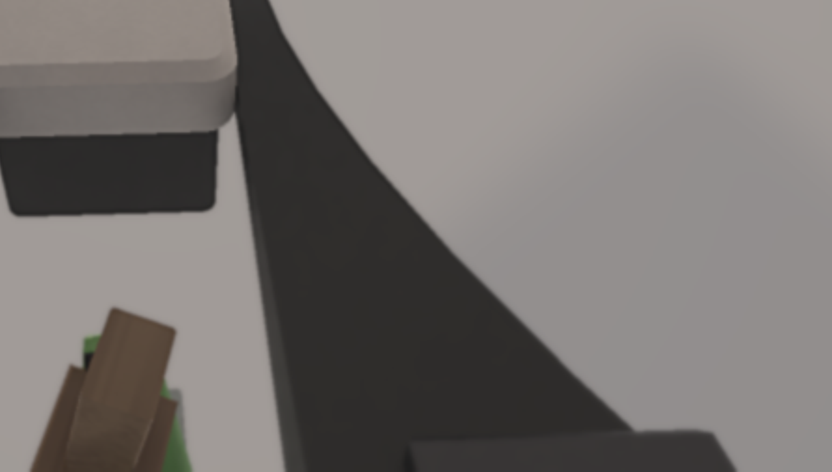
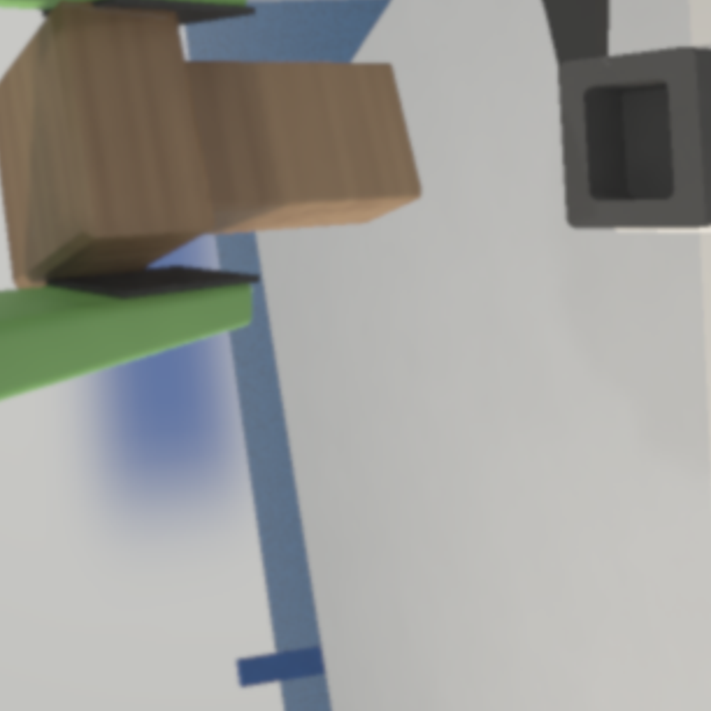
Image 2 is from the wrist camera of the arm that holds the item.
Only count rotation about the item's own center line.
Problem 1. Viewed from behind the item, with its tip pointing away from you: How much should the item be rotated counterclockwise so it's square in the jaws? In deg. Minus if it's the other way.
-18.4
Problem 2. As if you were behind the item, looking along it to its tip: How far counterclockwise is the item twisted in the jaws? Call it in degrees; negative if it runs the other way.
18.4
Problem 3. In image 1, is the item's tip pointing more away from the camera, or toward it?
Toward
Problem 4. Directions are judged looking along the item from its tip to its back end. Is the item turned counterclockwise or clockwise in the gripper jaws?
Clockwise
